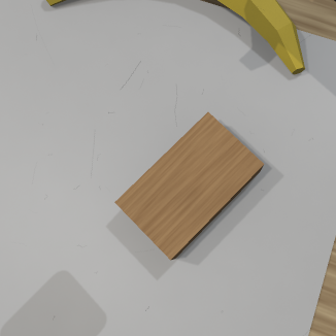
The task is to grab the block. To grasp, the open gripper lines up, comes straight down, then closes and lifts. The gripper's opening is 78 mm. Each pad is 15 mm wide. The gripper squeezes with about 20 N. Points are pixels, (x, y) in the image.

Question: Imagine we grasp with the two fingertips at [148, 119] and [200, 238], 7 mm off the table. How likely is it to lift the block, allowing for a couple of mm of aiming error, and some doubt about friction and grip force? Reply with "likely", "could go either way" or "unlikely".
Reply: could go either way
